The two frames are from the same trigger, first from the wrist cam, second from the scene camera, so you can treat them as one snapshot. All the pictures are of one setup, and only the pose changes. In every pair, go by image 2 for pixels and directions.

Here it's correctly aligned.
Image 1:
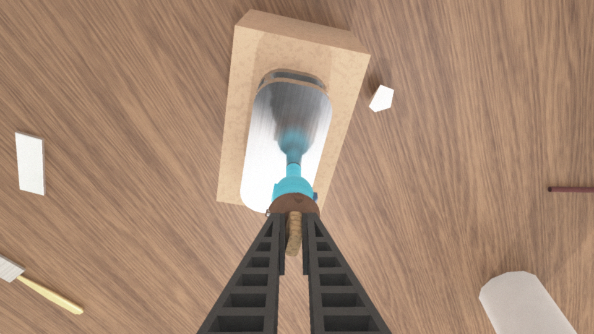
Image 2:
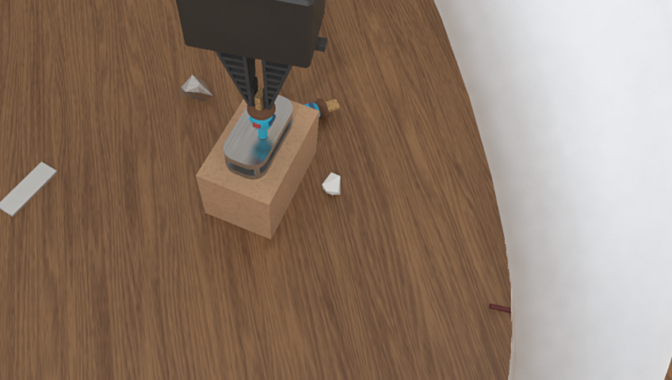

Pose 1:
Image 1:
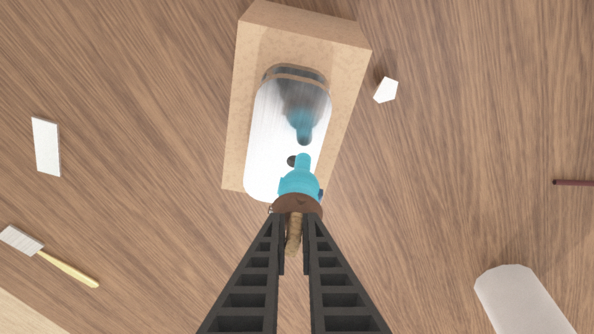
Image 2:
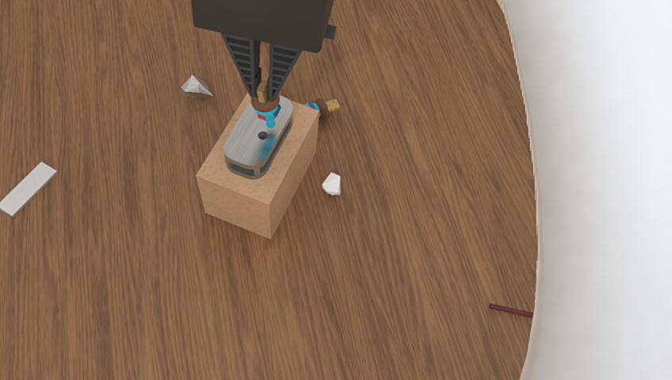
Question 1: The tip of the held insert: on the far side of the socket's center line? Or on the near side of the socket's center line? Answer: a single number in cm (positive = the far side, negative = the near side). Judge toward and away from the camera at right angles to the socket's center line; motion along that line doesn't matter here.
0.57
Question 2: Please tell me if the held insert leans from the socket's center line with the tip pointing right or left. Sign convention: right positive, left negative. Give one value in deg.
5.3
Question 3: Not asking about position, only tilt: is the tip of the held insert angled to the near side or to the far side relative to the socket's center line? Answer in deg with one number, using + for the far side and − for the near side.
4.6
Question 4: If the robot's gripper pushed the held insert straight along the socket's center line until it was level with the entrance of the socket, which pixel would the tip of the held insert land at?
(270, 129)

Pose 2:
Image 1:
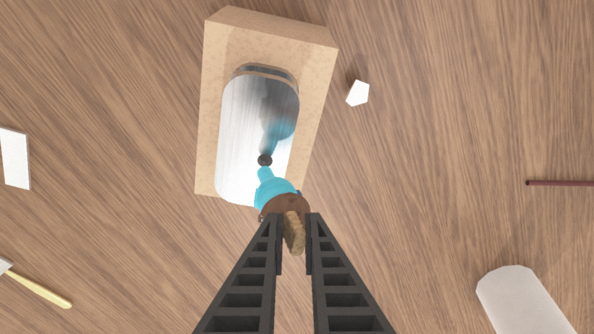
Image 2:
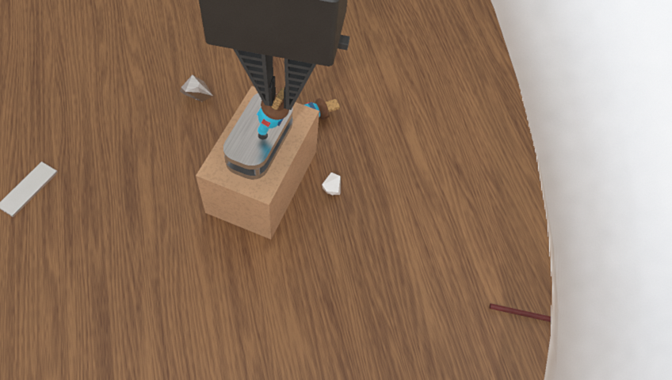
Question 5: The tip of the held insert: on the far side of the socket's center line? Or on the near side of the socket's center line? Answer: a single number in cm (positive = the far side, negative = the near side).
-0.18
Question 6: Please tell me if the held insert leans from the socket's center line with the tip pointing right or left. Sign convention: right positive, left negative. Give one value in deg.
-17.3
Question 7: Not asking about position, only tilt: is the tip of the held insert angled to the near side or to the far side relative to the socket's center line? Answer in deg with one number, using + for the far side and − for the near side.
4.7
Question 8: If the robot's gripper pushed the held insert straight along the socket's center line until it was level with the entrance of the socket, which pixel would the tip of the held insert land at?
(262, 137)

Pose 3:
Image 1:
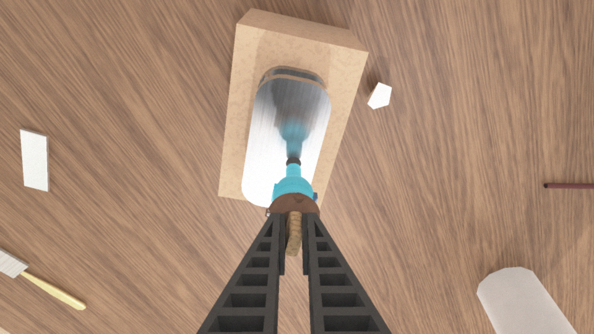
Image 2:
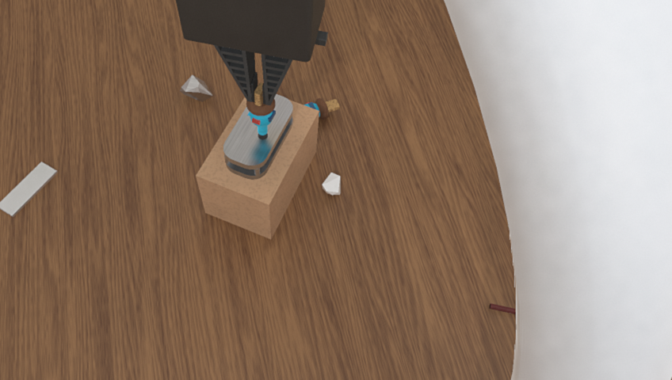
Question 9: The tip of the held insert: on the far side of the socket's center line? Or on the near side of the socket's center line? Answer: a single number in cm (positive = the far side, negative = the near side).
0.00
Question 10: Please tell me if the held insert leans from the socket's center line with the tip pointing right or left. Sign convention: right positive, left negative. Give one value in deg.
0.0
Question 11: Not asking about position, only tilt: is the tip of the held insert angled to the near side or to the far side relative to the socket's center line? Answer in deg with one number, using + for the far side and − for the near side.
0.0
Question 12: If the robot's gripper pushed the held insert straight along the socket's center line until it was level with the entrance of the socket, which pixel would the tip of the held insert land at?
(262, 135)

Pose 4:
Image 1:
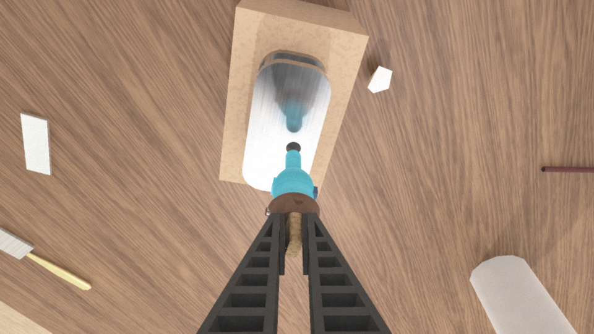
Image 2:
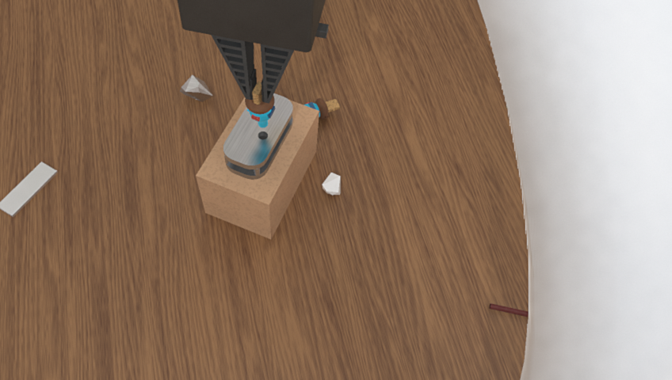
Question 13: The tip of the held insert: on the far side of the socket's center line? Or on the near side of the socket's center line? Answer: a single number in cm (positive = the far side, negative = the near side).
0.31
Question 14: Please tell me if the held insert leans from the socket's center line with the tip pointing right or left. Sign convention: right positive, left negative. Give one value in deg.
2.2
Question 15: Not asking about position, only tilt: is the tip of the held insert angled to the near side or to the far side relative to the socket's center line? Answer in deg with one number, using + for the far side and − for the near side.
7.8
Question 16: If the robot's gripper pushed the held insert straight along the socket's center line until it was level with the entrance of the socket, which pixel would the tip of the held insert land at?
(263, 132)

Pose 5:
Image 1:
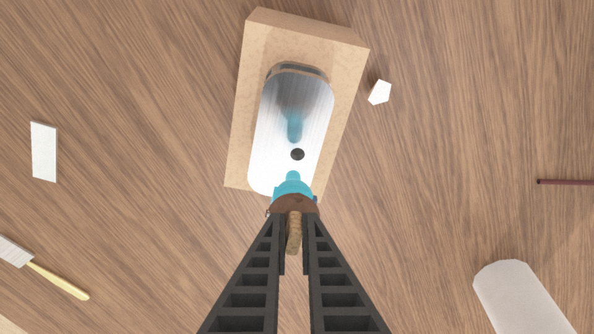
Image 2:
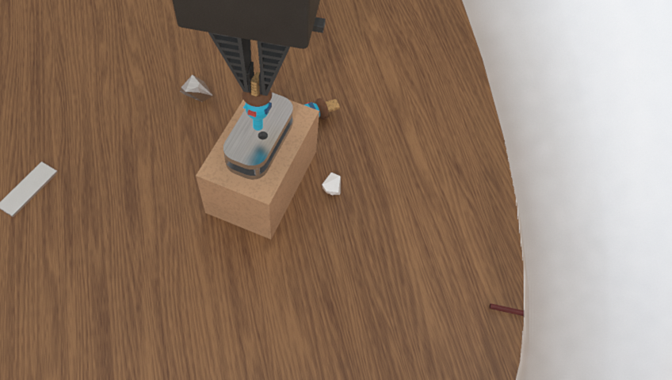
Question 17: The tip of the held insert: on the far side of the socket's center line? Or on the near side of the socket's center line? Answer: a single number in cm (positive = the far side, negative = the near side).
-0.31
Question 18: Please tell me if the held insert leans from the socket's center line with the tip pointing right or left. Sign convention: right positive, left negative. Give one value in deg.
-1.7
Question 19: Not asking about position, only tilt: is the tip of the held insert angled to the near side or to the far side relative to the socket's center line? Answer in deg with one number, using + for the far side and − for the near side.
-5.0
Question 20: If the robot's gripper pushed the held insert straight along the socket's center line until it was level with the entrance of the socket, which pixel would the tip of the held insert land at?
(258, 138)
